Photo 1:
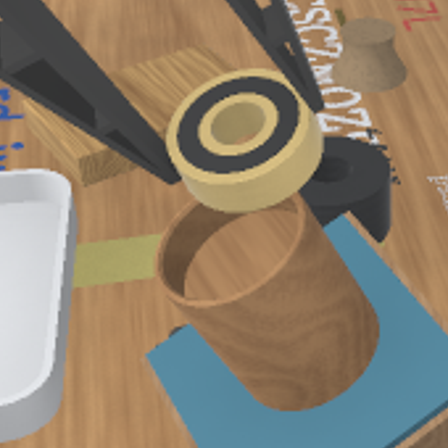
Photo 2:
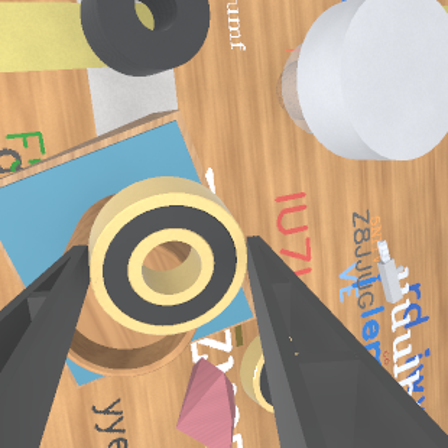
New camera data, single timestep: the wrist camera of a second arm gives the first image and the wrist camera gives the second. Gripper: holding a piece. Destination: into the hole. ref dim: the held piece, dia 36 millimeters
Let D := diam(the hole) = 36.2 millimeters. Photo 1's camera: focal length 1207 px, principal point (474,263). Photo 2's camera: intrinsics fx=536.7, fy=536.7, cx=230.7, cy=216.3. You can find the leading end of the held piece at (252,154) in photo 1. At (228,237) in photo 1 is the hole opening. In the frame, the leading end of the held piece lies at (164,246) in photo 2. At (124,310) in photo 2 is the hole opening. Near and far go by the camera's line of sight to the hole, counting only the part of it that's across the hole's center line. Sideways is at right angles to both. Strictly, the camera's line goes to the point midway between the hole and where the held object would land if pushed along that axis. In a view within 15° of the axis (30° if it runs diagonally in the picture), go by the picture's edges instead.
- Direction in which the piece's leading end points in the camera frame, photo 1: [0.15, 0.56, 0.82]
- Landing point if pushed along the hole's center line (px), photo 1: (262,167)
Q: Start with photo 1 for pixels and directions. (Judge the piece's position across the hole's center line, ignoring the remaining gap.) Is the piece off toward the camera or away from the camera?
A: away from the camera
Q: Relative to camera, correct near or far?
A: Near
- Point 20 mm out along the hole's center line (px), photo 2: (119,349)
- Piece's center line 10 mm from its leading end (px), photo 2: (170,264)
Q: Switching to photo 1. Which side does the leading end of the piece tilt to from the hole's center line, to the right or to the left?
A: Left
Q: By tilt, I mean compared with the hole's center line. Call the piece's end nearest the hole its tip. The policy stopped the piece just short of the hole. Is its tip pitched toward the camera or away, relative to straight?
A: Its tip is pitched away from the camera.
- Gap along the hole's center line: 5.2 mm
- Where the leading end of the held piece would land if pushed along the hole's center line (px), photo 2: (163,239)
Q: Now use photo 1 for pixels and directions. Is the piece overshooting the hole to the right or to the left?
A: right
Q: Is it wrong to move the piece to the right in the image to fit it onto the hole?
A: Yes
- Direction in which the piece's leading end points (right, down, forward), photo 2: [-0.26, -0.38, 0.89]
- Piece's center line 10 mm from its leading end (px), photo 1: (240,128)
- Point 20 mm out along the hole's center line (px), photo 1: (188,183)
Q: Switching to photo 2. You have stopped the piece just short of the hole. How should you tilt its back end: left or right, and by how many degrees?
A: Left, 8°
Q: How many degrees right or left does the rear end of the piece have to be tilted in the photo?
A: 8° left.
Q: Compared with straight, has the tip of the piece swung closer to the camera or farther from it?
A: closer
